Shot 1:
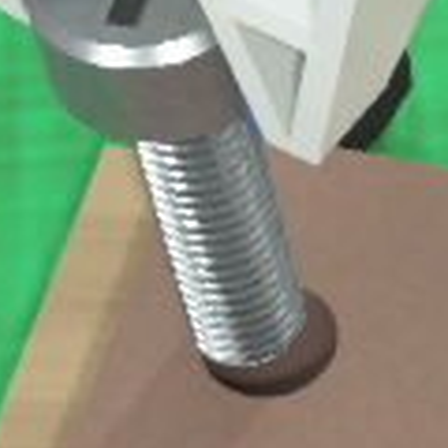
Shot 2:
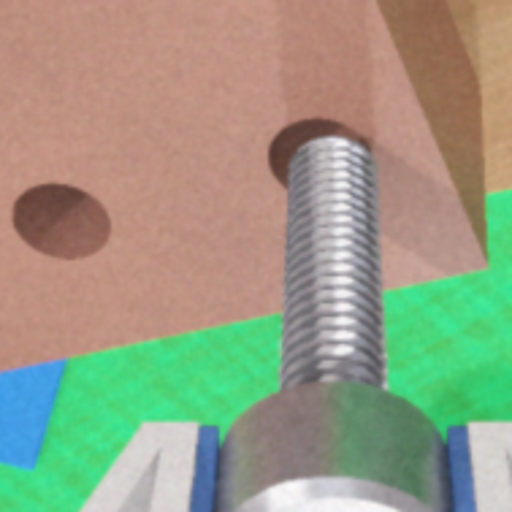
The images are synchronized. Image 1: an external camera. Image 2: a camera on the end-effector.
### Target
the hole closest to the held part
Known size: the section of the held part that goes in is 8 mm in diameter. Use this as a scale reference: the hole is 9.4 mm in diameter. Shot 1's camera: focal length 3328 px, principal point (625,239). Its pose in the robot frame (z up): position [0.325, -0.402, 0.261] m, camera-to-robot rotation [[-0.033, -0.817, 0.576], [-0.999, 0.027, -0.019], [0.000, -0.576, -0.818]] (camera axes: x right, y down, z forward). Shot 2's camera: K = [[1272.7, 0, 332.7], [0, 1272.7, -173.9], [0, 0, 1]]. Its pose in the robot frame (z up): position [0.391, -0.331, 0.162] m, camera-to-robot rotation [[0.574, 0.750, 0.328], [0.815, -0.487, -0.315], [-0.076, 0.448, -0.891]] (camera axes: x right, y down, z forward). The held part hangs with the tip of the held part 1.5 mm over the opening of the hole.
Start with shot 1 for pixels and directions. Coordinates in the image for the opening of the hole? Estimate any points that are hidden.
(268,338)
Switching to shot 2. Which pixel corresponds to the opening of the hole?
(320,160)
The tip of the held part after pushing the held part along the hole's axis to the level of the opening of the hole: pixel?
(334,157)
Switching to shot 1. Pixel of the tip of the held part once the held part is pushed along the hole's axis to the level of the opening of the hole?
(250,334)
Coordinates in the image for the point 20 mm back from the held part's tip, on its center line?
(196,134)
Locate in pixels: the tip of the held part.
(247,321)
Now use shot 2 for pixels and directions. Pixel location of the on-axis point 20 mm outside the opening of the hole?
(297,343)
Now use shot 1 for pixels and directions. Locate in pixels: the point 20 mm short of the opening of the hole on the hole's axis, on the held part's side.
(240,161)
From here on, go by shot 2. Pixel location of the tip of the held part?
(333,169)
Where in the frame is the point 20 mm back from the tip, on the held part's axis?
(333,356)
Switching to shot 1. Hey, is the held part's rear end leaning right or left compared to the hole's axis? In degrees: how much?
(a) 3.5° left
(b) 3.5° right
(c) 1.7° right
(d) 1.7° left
a
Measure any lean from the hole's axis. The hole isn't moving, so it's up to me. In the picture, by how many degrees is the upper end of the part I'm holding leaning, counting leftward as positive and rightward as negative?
3.5°
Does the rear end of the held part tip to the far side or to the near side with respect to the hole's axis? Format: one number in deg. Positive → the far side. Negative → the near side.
+2.6
